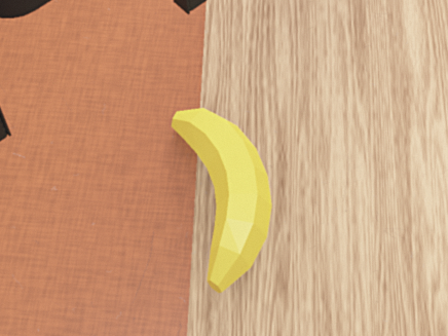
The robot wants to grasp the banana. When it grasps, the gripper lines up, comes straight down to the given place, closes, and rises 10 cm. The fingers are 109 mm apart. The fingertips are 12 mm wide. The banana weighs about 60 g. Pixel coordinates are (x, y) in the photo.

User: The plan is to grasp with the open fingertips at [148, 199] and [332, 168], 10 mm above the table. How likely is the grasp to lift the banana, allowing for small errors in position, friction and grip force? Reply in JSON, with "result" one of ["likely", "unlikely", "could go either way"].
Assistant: {"result": "likely"}
